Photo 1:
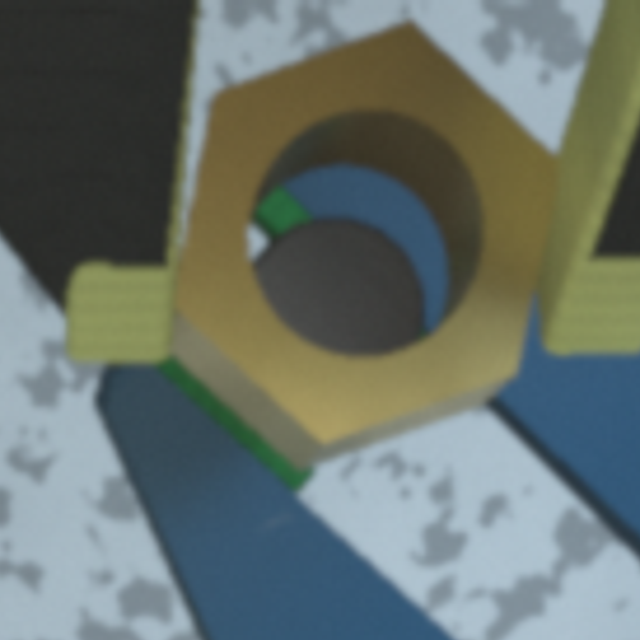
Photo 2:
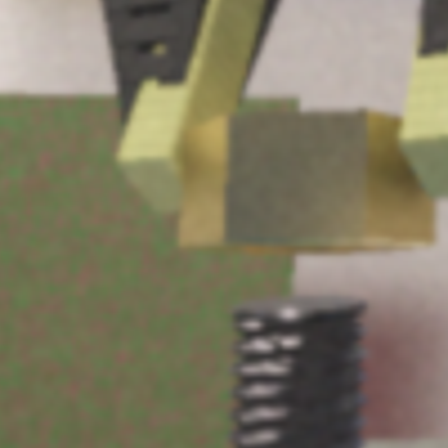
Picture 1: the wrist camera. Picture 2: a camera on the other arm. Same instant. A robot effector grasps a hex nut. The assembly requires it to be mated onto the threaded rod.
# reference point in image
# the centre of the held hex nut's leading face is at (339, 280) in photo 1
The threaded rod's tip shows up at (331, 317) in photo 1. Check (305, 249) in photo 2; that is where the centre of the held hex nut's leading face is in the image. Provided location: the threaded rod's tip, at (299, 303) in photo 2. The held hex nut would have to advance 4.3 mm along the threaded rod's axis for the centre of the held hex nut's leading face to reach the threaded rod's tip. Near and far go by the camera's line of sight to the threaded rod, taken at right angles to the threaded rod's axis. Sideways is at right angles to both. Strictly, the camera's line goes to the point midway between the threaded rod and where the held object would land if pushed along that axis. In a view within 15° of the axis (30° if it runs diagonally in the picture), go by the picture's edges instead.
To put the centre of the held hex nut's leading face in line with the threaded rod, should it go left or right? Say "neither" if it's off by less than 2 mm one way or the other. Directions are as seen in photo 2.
neither

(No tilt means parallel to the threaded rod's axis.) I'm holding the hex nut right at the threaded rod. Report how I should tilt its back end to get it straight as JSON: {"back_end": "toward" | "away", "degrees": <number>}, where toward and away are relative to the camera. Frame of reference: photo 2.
{"back_end": "toward", "degrees": 7}

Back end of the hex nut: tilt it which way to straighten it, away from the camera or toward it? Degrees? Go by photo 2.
Toward the camera, 7°

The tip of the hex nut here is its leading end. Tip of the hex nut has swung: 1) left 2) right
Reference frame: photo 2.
1

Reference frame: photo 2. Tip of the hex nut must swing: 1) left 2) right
2

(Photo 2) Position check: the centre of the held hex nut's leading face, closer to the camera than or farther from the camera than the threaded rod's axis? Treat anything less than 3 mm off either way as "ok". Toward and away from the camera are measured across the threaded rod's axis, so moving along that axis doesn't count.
ok
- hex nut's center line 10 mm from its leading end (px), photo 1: (365, 235)
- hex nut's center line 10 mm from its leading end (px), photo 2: (308, 131)
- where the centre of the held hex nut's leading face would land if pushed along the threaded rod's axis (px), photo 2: (305, 300)
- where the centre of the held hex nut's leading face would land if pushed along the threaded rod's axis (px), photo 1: (329, 288)

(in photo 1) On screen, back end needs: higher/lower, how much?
Lower, 7°

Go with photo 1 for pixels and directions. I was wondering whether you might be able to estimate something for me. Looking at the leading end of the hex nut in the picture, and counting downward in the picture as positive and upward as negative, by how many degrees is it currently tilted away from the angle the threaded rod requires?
+7°

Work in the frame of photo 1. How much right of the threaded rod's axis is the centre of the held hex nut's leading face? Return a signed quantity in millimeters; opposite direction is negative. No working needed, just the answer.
0

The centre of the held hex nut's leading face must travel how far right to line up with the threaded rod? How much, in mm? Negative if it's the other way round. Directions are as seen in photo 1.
0
